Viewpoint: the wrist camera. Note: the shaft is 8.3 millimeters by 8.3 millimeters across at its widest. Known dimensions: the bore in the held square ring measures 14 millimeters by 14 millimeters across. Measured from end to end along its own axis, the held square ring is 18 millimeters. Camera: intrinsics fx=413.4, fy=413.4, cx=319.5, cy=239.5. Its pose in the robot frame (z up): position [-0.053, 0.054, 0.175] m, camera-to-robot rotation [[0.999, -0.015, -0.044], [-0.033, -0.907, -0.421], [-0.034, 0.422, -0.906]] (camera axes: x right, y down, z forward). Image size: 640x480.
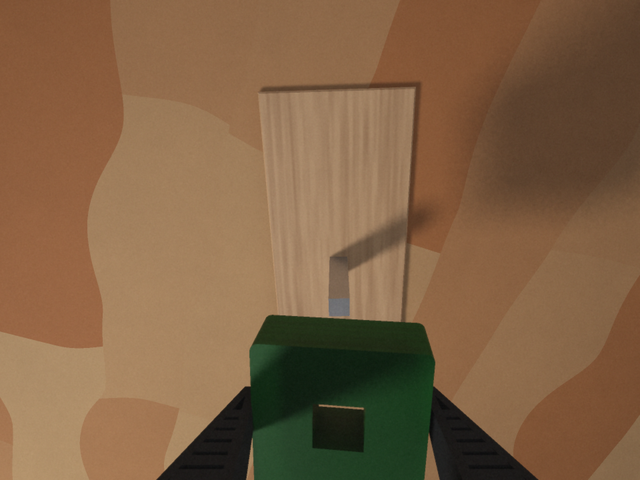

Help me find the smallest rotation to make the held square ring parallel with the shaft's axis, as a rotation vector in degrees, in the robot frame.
[10, 4, 0]
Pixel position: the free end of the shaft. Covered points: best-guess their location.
(339, 307)
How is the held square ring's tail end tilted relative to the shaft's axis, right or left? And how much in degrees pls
Left, 4 deg
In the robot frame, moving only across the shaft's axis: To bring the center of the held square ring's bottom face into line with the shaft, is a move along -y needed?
No
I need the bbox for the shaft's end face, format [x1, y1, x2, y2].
[328, 298, 349, 316]
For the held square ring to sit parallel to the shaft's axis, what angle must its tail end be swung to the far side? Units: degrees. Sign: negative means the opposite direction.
10
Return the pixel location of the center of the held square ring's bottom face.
(341, 388)
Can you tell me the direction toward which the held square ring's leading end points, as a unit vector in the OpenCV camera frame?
[0.10, -0.26, 0.96]
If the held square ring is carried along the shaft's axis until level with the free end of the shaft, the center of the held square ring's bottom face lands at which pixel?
(340, 313)
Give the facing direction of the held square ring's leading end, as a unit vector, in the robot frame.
[0.06, -0.17, -0.98]
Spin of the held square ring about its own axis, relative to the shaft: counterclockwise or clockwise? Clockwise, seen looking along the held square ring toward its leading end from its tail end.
Clockwise
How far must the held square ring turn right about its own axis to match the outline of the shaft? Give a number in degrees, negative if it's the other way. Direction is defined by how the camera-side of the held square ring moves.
-2
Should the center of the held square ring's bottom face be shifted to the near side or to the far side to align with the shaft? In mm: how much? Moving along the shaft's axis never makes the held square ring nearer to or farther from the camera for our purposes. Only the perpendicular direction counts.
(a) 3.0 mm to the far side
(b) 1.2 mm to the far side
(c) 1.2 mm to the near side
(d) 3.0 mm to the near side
d
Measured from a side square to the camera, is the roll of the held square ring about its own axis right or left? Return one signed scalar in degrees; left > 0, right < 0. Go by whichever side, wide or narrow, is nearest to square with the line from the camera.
3
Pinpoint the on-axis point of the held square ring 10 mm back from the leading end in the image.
(340, 409)
